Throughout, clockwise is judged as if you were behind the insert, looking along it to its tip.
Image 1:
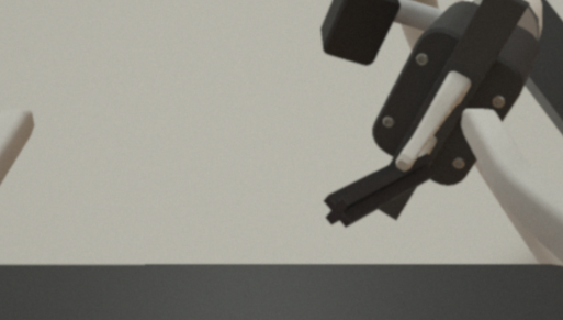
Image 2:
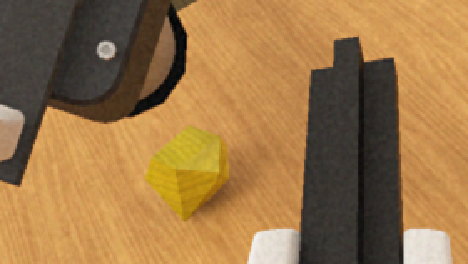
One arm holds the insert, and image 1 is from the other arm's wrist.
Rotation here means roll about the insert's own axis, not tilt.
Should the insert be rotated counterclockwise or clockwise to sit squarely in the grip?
clockwise
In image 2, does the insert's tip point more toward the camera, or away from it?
away
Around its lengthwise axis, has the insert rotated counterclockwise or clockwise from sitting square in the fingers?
counterclockwise
